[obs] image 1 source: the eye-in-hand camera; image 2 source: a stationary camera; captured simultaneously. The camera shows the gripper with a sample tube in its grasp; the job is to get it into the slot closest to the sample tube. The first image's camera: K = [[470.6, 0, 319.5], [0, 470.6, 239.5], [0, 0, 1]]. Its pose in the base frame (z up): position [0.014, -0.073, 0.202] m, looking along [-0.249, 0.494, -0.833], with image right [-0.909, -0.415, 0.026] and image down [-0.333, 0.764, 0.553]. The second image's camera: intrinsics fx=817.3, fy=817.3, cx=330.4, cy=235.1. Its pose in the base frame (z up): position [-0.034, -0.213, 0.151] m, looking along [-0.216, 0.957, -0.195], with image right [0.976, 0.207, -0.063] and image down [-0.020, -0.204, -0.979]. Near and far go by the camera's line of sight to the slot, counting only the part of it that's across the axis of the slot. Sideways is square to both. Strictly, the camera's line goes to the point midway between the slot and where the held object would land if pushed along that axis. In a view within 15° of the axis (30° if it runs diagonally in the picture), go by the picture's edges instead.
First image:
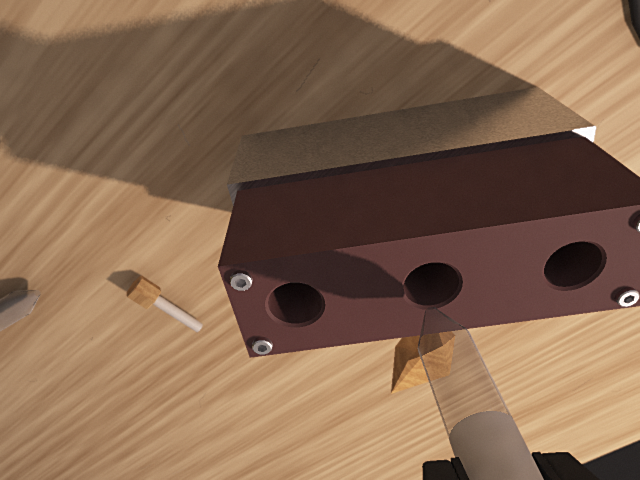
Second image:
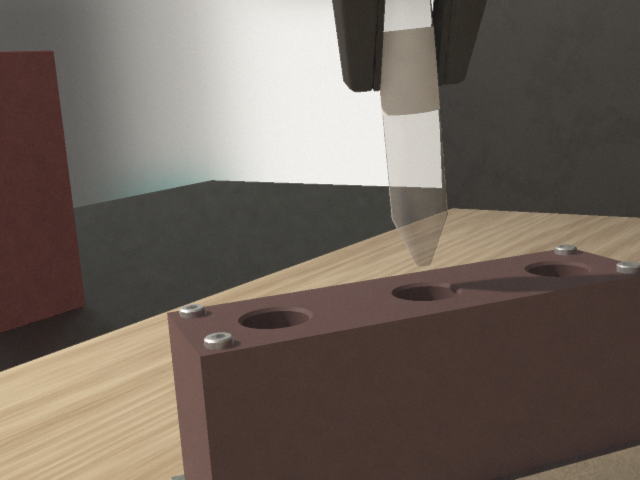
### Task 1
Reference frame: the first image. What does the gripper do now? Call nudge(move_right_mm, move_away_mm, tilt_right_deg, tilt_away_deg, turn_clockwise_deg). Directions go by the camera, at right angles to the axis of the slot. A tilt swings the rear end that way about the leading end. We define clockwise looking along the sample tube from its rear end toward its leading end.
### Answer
nudge(2.6, -3.7, -3, 0, 0)
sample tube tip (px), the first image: [430, 311]
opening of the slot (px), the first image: [431, 286]
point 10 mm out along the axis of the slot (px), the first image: [439, 309]
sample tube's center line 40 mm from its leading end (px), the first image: [481, 431]
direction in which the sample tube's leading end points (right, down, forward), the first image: [-0.08, -0.53, 0.85]
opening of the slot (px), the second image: [426, 291]
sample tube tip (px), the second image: [423, 264]
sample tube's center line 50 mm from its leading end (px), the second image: [407, 72]
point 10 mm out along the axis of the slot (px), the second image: [424, 253]
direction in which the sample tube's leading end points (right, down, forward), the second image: [0.11, 0.97, 0.23]
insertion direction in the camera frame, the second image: [0.06, 0.98, 0.20]
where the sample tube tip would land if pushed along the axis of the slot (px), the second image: [424, 286]
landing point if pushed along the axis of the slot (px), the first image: [426, 298]
